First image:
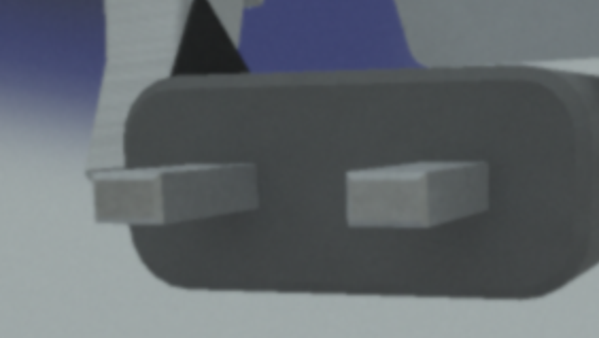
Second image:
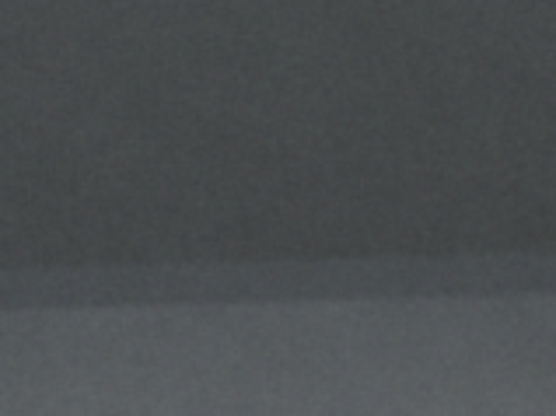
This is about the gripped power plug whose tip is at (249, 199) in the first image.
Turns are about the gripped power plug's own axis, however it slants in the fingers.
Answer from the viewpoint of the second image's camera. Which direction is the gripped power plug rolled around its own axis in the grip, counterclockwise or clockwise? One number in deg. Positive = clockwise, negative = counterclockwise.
-4

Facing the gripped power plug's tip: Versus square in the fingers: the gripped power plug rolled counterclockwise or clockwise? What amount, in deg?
clockwise, 4 degrees

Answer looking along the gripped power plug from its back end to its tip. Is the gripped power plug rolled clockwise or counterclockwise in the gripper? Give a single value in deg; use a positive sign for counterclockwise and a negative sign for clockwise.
4

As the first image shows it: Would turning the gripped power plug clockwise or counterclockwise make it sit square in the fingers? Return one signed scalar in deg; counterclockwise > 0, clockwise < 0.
4
